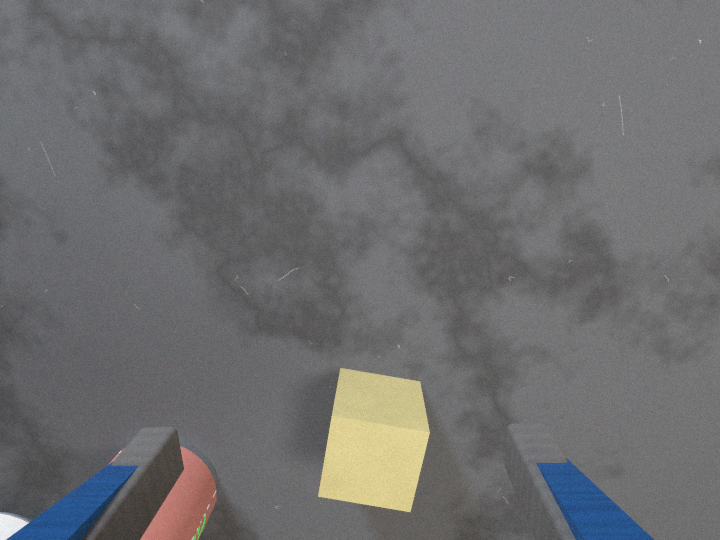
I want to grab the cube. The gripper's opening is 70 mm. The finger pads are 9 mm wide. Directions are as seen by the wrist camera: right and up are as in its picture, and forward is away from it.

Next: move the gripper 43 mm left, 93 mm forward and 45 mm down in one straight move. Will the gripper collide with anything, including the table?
No

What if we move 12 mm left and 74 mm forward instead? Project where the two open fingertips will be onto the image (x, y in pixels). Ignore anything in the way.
[231, 370] and [409, 366]
